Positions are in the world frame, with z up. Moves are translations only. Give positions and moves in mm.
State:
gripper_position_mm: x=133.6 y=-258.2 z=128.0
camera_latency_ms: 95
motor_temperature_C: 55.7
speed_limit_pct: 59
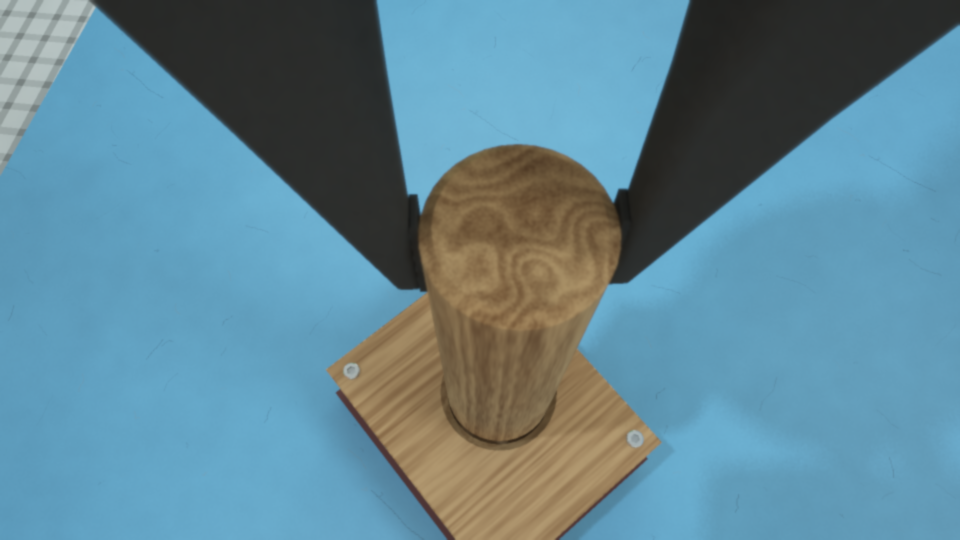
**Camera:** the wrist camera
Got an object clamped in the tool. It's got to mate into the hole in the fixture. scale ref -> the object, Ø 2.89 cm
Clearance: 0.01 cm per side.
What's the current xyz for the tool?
x=133.6 y=-258.2 z=128.0

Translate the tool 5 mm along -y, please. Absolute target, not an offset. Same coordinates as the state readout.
x=133.6 y=-263.2 z=128.0
